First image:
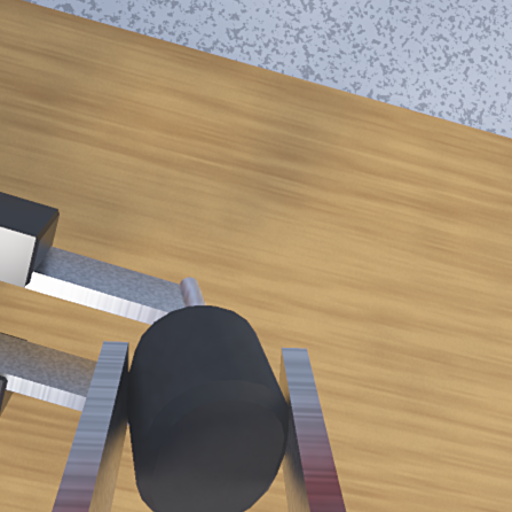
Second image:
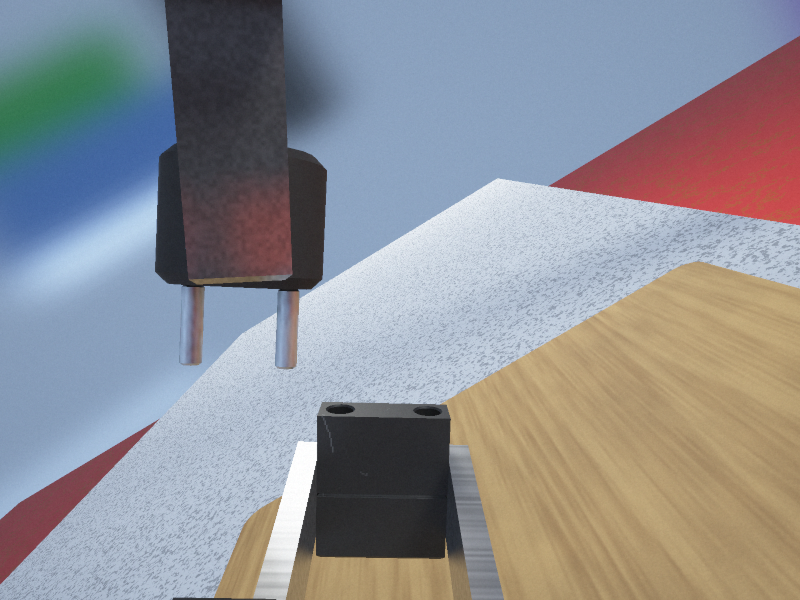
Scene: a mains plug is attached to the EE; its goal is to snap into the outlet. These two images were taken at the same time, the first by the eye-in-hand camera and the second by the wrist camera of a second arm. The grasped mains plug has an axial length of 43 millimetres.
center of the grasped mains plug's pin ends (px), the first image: (178, 319)
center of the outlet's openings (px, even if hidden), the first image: (170, 398)
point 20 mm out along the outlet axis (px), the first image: (173, 454)
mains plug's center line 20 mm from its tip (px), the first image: (193, 377)
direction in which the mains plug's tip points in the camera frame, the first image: [-0.18, -0.39, 0.90]
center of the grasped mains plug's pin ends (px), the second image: (238, 366)
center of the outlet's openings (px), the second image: (384, 409)
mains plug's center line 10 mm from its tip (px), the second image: (240, 316)
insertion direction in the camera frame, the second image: [-0.03, 0.99, 0.14]
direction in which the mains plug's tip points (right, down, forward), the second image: [-0.05, 1.00, 0.02]
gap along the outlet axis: 10.9 mm
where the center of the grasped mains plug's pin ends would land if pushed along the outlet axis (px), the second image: (238, 417)
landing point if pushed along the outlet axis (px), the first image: (176, 295)
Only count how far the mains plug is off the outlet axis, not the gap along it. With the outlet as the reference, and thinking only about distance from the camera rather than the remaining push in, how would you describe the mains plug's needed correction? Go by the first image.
Further from the camera
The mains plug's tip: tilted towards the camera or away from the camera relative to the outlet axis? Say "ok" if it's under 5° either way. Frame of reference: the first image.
ok
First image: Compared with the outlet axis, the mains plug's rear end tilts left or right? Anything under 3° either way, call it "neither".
right
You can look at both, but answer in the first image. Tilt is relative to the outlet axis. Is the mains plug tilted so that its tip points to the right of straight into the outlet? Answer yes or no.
no
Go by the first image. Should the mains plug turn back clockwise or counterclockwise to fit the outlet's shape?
clockwise
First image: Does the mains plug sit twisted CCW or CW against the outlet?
It sits twisted 2° CCW.
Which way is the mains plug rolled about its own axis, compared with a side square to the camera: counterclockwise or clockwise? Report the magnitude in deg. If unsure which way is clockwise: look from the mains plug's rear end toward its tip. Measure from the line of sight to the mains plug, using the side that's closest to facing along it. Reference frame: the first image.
27° clockwise
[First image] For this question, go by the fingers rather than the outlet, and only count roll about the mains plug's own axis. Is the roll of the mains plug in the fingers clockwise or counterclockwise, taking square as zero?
clockwise
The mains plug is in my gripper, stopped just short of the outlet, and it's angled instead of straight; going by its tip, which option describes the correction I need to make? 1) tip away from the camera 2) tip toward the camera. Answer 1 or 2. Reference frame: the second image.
1
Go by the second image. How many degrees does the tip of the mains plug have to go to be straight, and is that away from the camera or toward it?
7°, away from the camera
